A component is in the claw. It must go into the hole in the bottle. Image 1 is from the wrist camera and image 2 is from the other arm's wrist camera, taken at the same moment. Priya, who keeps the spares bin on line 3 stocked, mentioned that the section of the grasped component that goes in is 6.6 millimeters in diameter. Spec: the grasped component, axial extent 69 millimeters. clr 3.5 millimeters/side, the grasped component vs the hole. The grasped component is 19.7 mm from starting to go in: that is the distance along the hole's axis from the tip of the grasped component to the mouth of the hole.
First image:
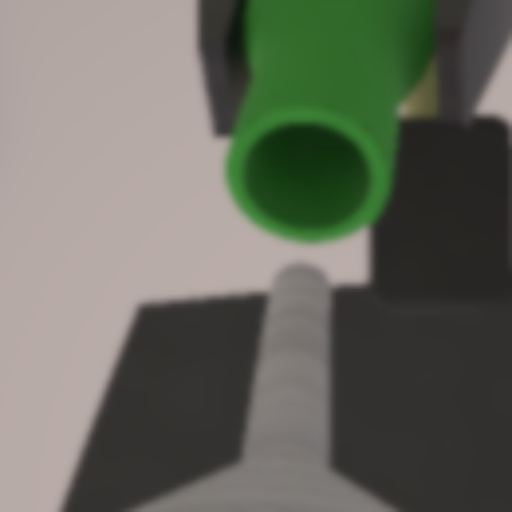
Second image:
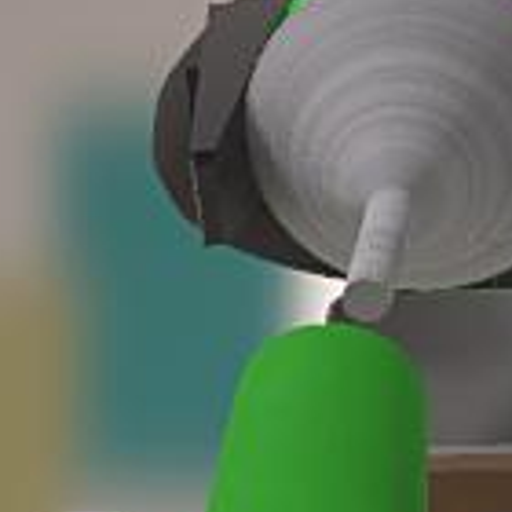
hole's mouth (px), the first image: (306, 177)
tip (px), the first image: (301, 286)
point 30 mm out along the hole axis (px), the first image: (265, 366)
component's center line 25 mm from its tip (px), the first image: (284, 476)
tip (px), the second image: (365, 300)
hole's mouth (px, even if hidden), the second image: (333, 403)
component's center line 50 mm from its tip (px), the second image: (410, 152)
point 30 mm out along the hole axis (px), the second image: (354, 252)
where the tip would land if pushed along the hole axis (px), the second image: (353, 407)
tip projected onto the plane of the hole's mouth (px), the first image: (323, 173)

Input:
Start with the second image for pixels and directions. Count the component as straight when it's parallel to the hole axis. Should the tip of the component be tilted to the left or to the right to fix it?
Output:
The tip should be tilted to the right.

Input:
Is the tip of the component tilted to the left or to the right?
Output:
The tip is tilted to the left.

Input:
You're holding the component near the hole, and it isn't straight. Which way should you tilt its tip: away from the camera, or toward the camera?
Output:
away

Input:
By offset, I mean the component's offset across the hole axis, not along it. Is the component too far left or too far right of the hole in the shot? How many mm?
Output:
Right, 2 mm
